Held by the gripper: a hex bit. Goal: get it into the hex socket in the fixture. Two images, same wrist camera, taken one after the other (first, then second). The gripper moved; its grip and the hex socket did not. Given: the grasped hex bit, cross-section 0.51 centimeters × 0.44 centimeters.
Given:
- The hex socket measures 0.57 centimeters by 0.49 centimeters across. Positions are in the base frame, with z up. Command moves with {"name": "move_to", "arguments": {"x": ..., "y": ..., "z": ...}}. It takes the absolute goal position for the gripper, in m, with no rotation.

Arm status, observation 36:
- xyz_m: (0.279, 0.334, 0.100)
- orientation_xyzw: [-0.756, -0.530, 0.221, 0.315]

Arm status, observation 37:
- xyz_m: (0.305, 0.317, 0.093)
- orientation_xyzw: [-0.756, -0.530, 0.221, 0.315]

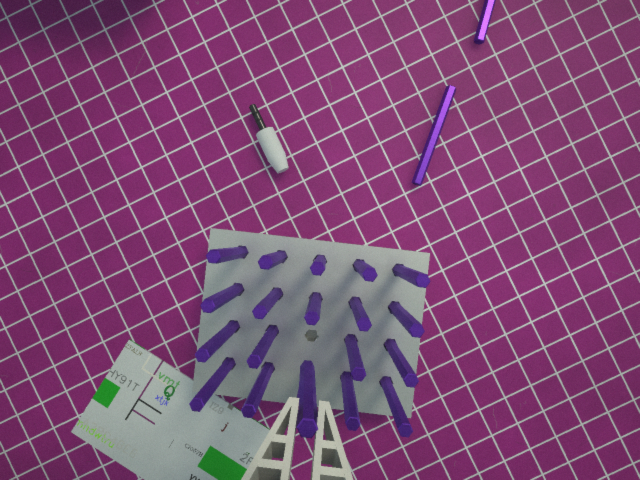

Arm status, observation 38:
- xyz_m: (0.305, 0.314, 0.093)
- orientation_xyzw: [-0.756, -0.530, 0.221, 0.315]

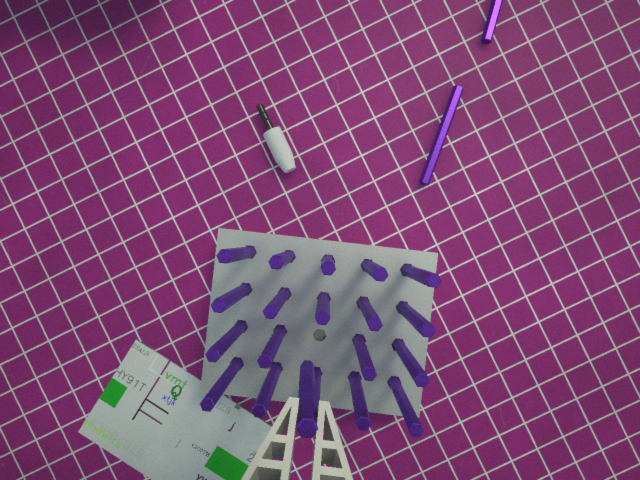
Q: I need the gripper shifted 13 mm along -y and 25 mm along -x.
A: {"name": "move_to", "arguments": {"x": 0.280, "y": 0.301, "z": 0.093}}

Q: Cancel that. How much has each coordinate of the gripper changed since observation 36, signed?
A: (0.026, -0.020, -0.007)
